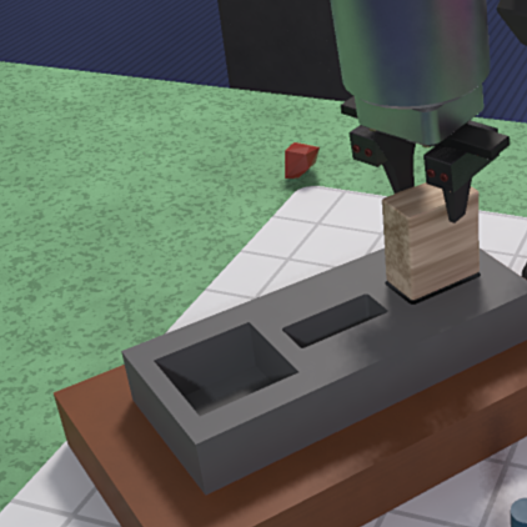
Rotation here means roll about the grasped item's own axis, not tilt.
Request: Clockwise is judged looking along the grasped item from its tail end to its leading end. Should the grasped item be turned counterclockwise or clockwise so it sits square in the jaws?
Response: counterclockwise

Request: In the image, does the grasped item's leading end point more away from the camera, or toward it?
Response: away
